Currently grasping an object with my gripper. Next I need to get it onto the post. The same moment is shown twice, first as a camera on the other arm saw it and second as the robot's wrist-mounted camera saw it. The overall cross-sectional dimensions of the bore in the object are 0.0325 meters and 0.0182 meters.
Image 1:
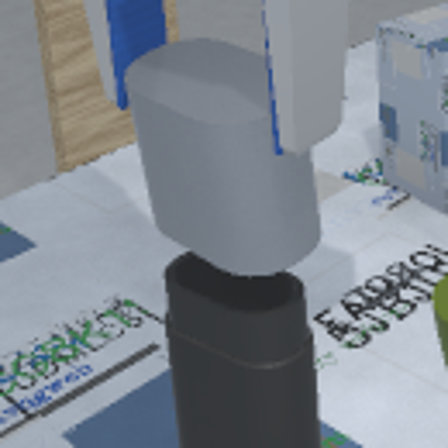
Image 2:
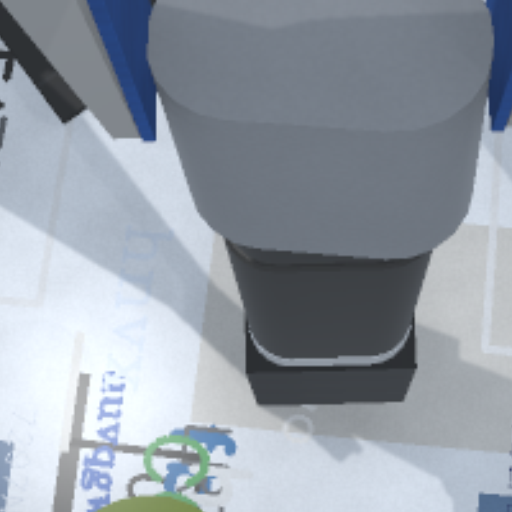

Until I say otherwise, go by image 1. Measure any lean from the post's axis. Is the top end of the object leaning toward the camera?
Yes
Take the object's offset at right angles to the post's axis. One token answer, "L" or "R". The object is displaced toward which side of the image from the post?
R
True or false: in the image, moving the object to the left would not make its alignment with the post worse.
True
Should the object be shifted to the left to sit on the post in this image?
Yes
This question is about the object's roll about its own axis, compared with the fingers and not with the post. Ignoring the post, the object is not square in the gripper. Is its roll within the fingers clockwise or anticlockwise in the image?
Clockwise
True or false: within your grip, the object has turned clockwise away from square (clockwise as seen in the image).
True
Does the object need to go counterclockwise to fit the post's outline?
Yes
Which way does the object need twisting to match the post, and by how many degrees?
Counterclockwise, 7.8°
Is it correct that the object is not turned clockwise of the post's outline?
No
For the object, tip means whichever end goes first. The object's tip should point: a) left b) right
a
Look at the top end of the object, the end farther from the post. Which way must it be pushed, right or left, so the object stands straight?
Right
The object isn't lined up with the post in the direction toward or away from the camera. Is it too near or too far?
Too far
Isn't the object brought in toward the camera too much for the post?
No
